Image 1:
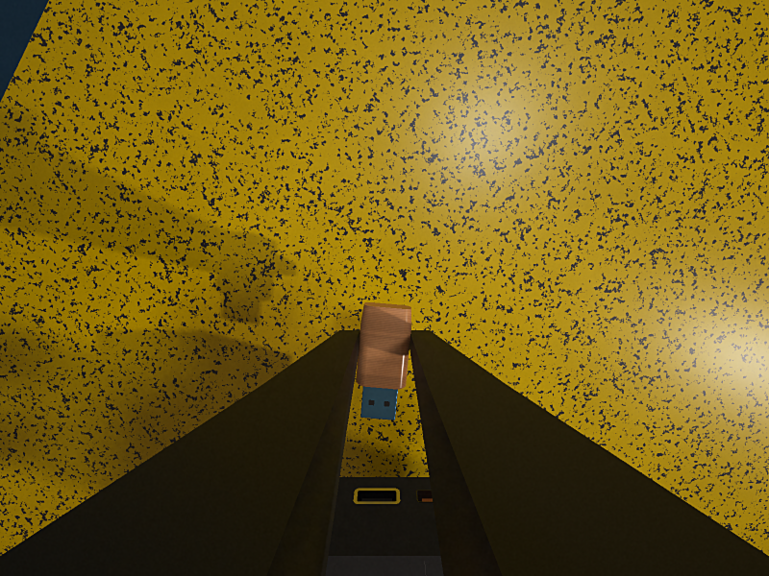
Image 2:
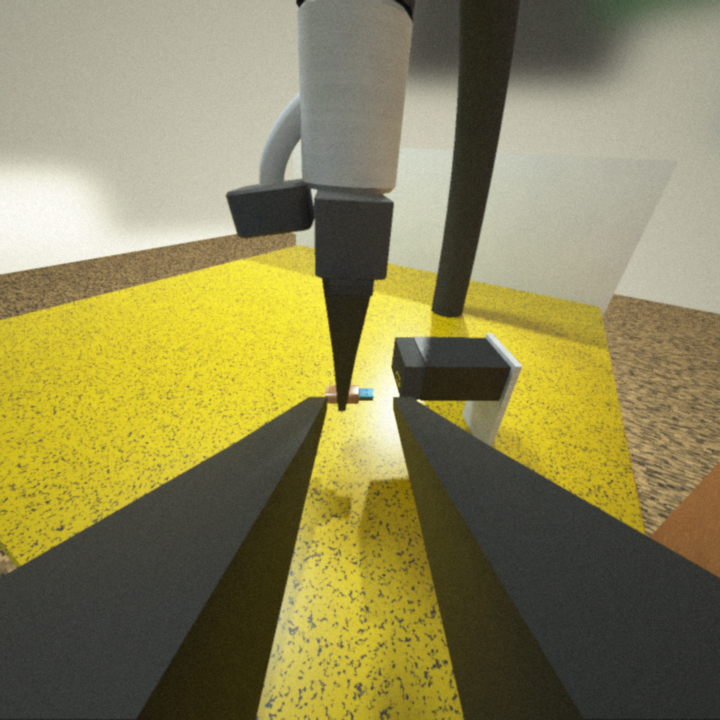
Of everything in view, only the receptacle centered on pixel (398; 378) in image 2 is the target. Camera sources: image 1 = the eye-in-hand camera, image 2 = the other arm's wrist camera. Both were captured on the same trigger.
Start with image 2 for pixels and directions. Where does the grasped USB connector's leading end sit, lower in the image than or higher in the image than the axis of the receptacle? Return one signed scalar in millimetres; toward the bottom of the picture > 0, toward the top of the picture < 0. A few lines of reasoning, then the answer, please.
Tip at (373,394), receptacle at (398,378)
Gap along the axis ≈ 18.7 mm
Pushed straight in, it lands at (395,394)
Its miss has a component of 15.6 px toward the bottom of the picture
Scale that way ≈ 1.23 px/mm
Offset = 15.6 / 1.23 = 12.7 mm
Answer: 12.7
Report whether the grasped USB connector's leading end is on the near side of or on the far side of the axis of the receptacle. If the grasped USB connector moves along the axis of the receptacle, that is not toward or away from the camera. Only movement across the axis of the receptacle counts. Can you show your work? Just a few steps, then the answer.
Image 2: tip at (373,394), receptacle at (398,378)
Image 1: tip at (377,416), receptacle at (376,496)
Let g be the gap along the axis, d the offset away from image 2's camera, and s the offset downward in image 2
s ≈ 12.7 mm
In image 2 it looks 20.2 mm out along the axis: 0.98 g + 0.21 d - 0.01 s = 20.2
In image 1 it looks 0.4 mm across the axis (right is positive): 0.82 d - 0.57 s = 0.4
Solving: g = 18.7 mm, d = 9.3 mm
Answer: Far side
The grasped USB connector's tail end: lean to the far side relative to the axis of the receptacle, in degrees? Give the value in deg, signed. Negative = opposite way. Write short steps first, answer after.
If it were straight, the grasped USB connector would be seen about 82° from end-on
It's seen about 89° from end-on
Its tail end leans 89 - 82 = 7° to the far side, so its tip points to the near side
Answer: 7
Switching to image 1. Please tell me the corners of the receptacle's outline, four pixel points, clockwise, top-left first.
(357,490), (396,490), (396,501), (356,501)
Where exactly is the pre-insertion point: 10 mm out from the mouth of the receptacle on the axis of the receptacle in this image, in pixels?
(376,467)
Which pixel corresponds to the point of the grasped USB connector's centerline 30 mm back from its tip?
(385,332)
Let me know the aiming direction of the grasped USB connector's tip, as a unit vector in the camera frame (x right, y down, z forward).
[-0.09, 0.99, 0.10]
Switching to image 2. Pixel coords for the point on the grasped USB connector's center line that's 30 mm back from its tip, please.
(337,394)
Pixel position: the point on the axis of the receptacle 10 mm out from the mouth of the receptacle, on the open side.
(385,378)
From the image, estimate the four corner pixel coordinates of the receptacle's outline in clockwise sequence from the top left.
(397,372), (399,380), (399,385), (396,377)
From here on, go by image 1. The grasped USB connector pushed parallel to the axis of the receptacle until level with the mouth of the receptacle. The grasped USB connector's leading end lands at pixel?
(378,464)
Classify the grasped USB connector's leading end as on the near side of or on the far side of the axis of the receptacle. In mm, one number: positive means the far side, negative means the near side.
15.8
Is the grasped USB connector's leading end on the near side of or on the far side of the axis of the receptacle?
Far side
